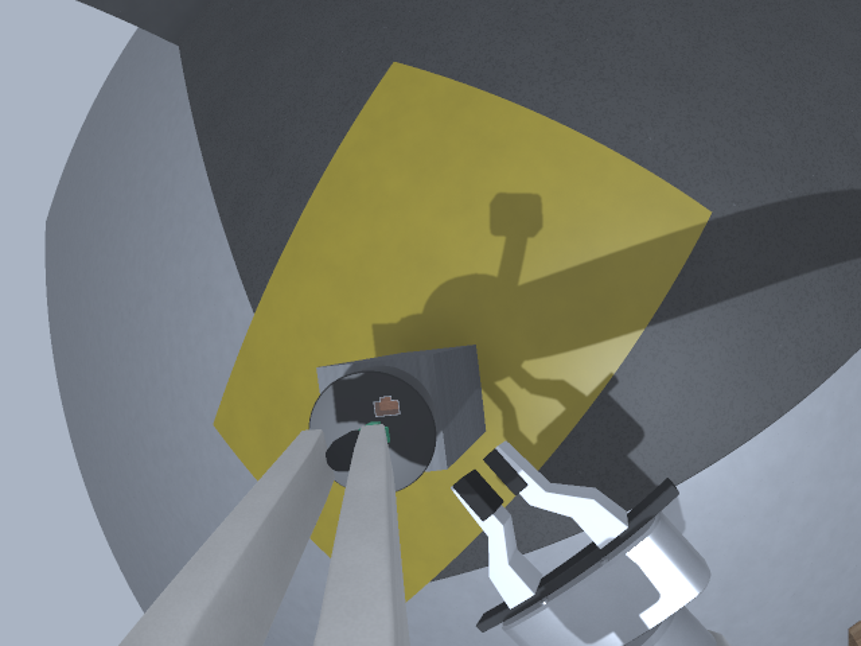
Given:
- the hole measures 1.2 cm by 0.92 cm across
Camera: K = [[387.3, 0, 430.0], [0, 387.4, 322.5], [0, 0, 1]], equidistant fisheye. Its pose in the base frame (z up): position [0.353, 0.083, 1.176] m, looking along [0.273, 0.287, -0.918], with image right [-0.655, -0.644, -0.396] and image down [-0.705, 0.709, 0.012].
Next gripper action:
Swing the gripped item's tail end 17° right and 4° up in the image, pivoting on its leading end. Move the gripped item 0.9 mm right and 6.7 mm up in the image. Then guide it straight in.
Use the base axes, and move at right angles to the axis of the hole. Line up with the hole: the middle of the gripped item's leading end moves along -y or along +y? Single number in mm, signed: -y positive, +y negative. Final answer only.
5.2
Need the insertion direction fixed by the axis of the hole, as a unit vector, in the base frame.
[0.24, 0.31, -0.92]
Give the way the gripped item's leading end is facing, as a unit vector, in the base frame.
[0.08, 0.06, -0.99]
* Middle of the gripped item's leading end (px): (377, 433)
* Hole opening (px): (386, 408)
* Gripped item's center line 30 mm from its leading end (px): (343, 456)
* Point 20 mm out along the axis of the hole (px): (381, 416)
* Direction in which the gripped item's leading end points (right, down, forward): [0.30, -0.03, 0.95]
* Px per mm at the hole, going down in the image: 1.9
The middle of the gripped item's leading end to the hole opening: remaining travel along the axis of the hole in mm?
Unclear from nearly end-on: probably 14 to 35 mm. A side view would help.
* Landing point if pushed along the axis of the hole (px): (385, 421)
